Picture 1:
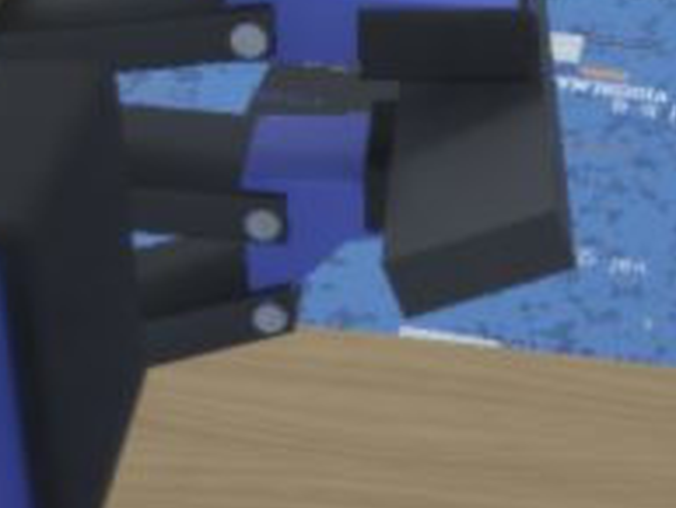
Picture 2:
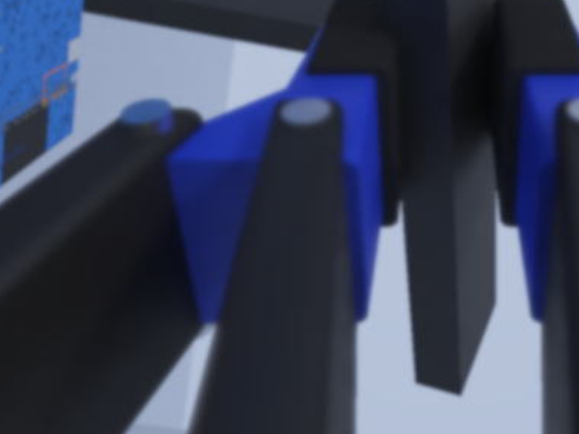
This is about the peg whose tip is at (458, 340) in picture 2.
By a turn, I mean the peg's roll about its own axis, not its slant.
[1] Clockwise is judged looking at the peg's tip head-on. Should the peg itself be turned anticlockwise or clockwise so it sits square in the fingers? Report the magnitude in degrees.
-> Clockwise, 19.4°
